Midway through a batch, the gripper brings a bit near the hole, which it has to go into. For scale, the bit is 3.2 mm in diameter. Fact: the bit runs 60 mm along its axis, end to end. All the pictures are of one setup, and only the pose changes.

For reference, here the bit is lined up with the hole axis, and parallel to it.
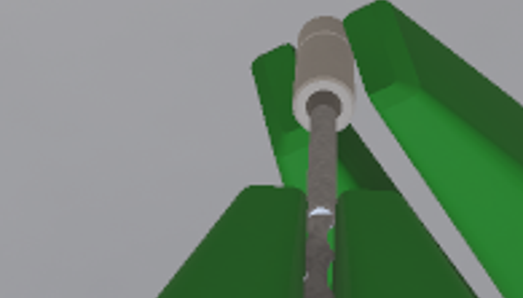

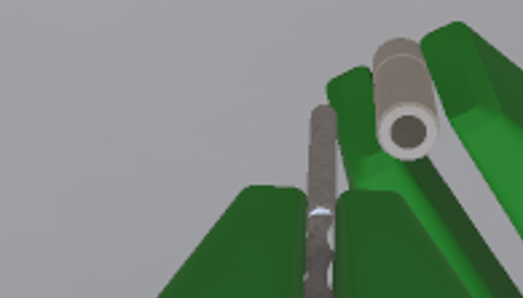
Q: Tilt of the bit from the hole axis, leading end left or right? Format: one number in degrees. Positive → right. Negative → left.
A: 0

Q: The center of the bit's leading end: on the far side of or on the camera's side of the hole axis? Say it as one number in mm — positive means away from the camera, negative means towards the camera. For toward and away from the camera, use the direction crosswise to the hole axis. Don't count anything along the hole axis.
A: -3.1

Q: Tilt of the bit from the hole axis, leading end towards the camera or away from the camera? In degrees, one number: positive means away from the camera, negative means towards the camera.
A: 0
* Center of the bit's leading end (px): (323, 115)
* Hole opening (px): (408, 132)

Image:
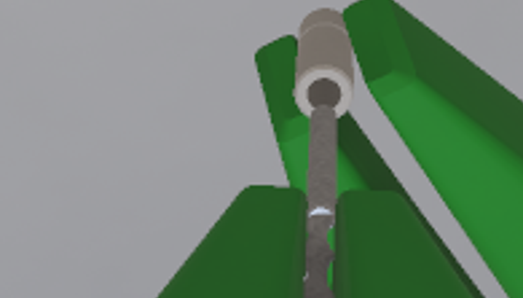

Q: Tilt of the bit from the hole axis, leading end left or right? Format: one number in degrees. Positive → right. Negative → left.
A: 0

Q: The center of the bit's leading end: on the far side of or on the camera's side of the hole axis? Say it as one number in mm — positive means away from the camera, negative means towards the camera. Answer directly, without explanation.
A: -1.7

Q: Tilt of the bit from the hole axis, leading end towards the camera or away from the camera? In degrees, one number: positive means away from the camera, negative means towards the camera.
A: 0
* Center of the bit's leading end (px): (323, 116)
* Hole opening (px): (324, 94)

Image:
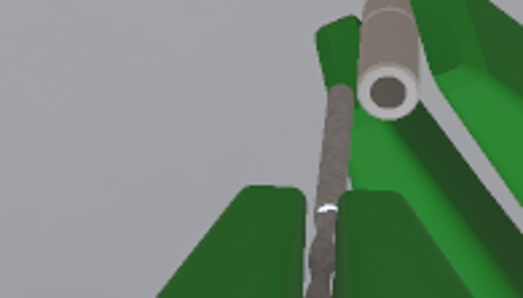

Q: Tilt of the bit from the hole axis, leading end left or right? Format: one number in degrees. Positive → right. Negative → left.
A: 0

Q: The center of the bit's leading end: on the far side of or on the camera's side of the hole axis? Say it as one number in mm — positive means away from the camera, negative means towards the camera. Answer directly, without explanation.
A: -0.1

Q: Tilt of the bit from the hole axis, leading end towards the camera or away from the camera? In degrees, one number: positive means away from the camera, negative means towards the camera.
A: 0
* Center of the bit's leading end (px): (341, 94)
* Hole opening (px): (388, 92)

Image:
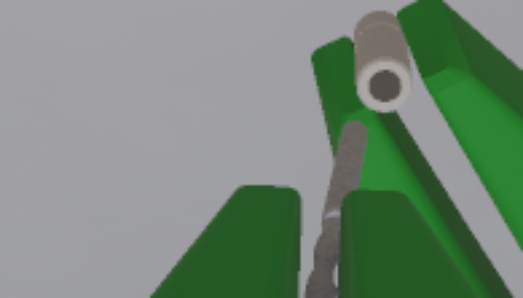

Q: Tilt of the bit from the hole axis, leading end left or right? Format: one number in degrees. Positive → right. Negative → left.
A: 5

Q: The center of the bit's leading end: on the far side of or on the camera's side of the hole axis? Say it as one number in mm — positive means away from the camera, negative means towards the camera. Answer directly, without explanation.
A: -0.9

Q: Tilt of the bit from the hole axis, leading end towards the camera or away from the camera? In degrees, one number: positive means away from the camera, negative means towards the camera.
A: 1
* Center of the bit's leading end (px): (355, 131)
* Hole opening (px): (384, 86)
